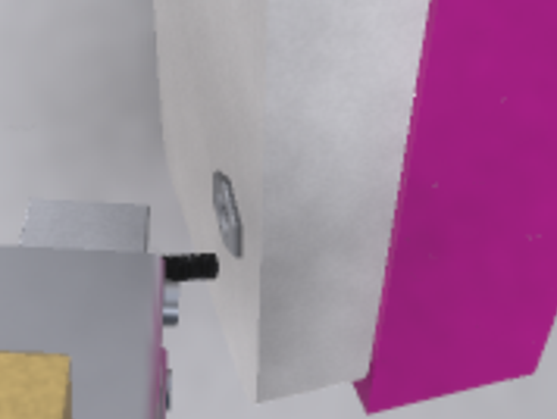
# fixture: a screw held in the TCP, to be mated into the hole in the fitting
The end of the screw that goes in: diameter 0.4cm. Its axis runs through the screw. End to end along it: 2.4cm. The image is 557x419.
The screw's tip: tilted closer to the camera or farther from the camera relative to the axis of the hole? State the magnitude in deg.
Can't tell exactly from this view: probably between 3 degrees closer and 26 degrees farther. A closer look or another angle would help.
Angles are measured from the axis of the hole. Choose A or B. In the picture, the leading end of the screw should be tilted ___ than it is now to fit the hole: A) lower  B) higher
B
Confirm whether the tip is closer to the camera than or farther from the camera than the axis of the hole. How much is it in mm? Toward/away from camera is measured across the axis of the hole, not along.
Unclear from this view: probably between 15.0 mm closer and 4.0 mm closer. I'd look again from closer, or from another side.
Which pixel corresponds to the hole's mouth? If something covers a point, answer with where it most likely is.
[222, 214]
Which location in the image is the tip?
[214, 266]
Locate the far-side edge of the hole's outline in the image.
[220, 215]
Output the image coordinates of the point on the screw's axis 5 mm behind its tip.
[180, 267]
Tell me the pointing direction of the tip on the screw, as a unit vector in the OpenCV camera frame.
[0.95, -0.01, 0.31]
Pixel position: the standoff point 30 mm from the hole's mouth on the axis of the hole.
[23, 255]
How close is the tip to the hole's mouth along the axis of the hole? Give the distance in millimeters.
3.8 mm
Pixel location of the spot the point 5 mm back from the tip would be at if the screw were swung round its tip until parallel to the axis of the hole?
[180, 273]
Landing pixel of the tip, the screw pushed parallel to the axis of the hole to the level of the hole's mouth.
[240, 260]
